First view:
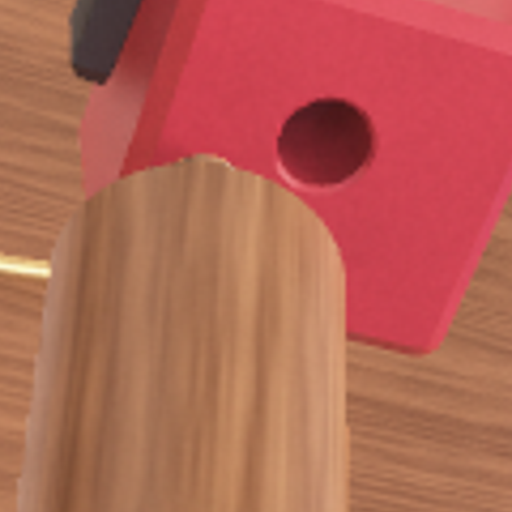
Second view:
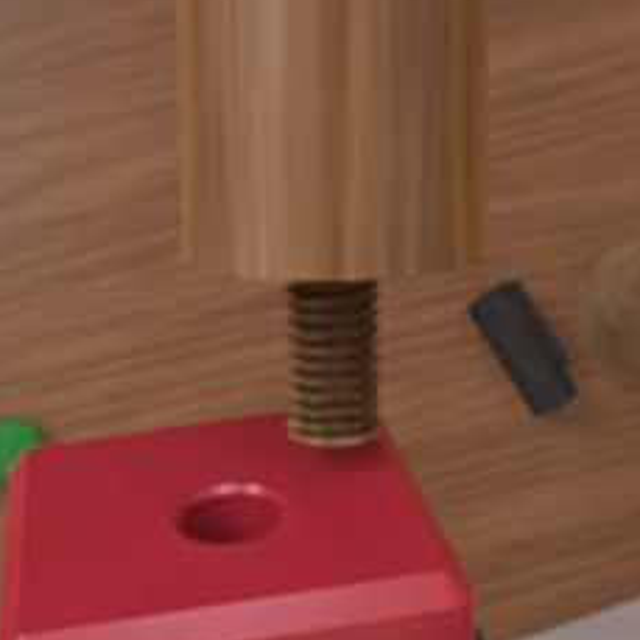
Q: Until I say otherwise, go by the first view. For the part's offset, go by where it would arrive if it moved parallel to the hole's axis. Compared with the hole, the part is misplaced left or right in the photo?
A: Left
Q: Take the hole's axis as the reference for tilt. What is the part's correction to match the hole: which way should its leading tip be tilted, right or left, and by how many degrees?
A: Left, 9.4 degrees
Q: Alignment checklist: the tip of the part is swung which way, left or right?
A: right
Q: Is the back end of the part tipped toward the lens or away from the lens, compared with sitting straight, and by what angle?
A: Away from the lens, 4.5°
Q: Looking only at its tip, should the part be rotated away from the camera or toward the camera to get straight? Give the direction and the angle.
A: Away from the camera, 4.5°
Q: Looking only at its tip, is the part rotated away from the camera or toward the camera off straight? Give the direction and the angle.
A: Toward the camera, 4.5°
